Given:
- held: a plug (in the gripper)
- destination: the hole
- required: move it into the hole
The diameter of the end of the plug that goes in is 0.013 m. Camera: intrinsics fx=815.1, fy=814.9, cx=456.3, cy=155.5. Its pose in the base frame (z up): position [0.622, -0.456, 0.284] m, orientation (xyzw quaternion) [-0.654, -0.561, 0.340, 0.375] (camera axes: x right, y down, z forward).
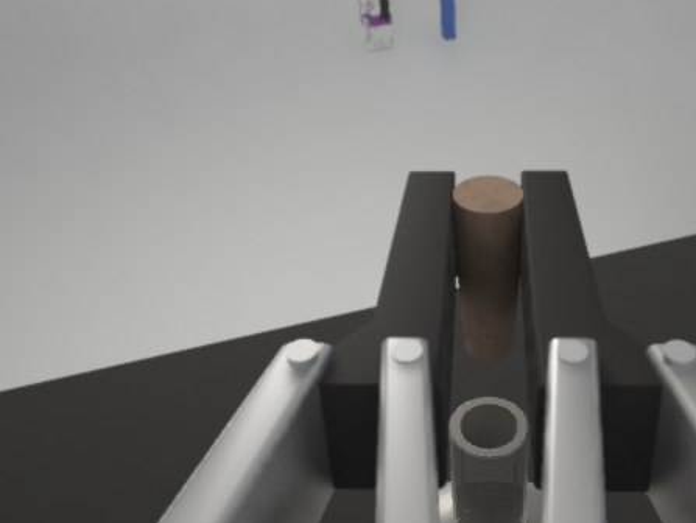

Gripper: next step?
It's lined up and straight, so slide it straight in.
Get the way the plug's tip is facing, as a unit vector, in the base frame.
[0.00, 0.00, -1.00]
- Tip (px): (488, 343)
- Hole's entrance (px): (488, 425)
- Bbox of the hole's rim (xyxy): [460, 403, 517, 448]
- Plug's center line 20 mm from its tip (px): (488, 269)
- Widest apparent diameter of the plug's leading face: 49 px
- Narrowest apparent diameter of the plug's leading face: 33 px
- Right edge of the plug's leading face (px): (513, 343)
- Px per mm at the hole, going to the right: 4.3
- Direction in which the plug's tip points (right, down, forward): [0.02, 0.87, 0.49]
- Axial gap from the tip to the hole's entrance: 25.2 mm
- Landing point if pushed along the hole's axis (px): (489, 426)
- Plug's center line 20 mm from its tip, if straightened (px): (488, 269)
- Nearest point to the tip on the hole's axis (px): (488, 343)
